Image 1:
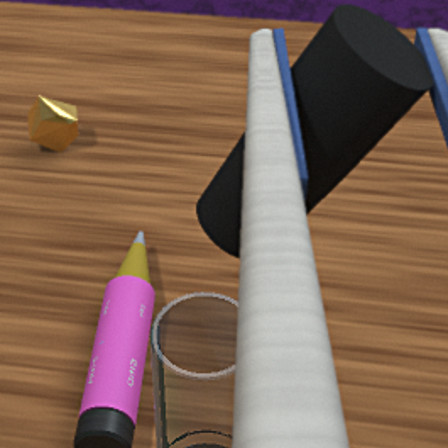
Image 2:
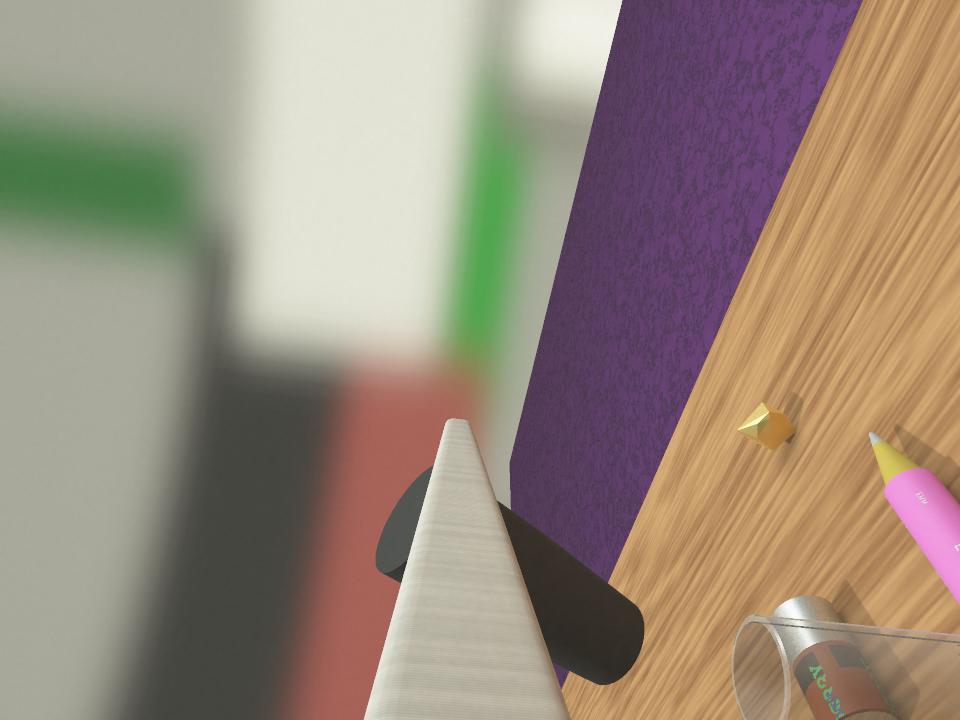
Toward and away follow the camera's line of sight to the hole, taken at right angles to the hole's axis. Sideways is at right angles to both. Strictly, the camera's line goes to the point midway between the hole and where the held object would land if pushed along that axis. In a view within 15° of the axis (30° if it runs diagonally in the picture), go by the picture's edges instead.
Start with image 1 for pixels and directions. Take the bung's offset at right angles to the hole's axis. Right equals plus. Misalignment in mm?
5.3 mm
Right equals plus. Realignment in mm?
-5.3 mm
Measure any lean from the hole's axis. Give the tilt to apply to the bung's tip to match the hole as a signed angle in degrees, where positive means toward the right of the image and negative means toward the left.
+32°
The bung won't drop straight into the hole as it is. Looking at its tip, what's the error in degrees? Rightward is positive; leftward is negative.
-32°
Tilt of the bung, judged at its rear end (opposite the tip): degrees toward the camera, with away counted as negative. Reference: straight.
-2°
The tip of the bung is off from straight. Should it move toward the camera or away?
away
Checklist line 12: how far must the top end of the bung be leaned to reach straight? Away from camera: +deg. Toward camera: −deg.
-2°
